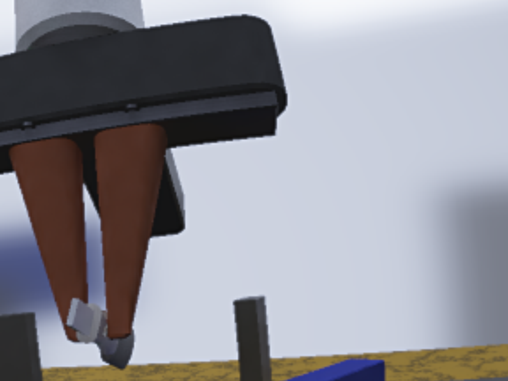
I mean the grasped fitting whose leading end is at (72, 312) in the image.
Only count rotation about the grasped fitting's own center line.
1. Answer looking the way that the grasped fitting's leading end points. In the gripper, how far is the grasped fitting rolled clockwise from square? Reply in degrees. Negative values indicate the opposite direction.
-17
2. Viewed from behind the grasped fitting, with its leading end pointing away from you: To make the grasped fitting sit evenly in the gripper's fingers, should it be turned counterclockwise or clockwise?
Clockwise
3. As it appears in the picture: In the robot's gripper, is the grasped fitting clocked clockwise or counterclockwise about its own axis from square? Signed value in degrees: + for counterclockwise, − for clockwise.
-17
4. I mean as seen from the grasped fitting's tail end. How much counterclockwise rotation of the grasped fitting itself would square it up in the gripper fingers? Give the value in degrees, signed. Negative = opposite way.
-17
